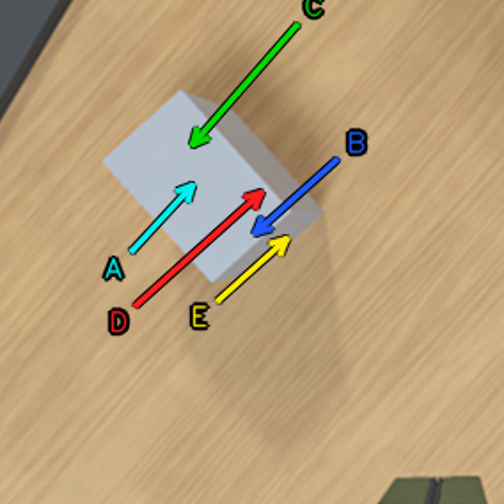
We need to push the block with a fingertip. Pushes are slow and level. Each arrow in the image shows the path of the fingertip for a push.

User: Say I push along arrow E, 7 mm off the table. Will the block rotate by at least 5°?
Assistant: Yes
